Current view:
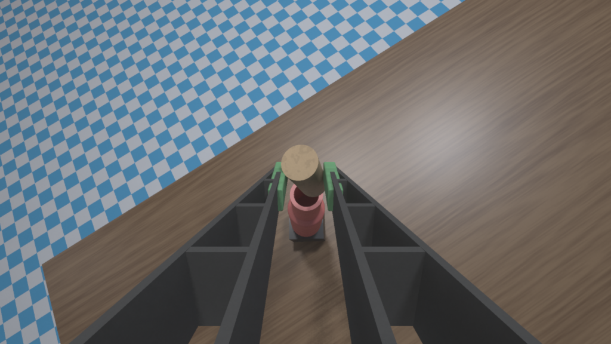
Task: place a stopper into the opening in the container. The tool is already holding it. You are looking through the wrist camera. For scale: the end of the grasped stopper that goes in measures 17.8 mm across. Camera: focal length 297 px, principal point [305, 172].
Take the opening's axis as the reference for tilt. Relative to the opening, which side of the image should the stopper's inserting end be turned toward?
Left
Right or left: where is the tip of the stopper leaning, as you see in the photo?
right
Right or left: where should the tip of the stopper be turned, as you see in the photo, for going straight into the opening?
left
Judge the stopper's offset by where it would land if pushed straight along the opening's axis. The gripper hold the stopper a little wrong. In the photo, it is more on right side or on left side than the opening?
Right side
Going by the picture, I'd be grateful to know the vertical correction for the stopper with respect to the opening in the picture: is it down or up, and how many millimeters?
Up, 1.3 mm
